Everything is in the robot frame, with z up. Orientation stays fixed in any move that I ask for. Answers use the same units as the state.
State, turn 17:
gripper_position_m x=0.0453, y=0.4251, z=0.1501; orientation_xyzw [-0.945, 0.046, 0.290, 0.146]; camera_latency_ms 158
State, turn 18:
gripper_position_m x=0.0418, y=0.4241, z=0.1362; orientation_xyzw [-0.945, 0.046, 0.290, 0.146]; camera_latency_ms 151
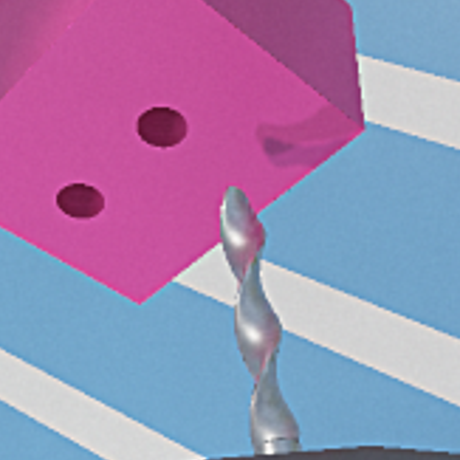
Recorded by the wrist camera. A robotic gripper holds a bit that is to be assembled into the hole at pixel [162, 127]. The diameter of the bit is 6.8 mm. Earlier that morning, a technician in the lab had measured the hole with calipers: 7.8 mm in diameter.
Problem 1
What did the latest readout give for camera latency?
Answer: 151 ms

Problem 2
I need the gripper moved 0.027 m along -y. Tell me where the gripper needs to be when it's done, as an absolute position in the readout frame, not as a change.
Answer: x=0.0418, y=0.3971, z=0.1362
